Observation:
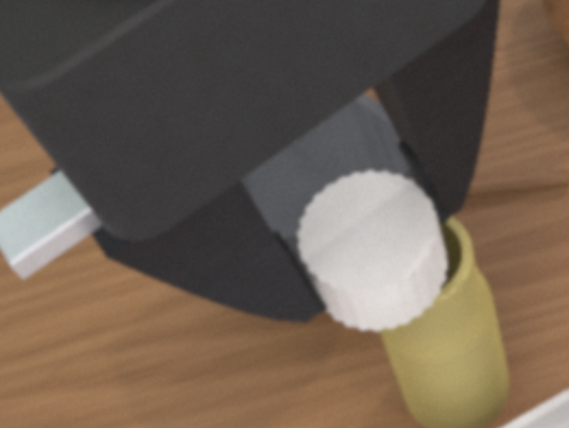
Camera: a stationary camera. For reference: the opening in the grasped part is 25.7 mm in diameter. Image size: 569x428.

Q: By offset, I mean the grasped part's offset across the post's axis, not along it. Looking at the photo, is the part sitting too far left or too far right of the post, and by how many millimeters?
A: Too far left, 9.4 mm
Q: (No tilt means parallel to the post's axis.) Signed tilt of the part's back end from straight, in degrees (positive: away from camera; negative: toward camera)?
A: +4°
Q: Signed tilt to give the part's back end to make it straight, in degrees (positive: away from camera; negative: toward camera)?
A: -4°
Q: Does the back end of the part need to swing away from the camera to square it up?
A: No
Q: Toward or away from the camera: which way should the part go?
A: Away from the camera
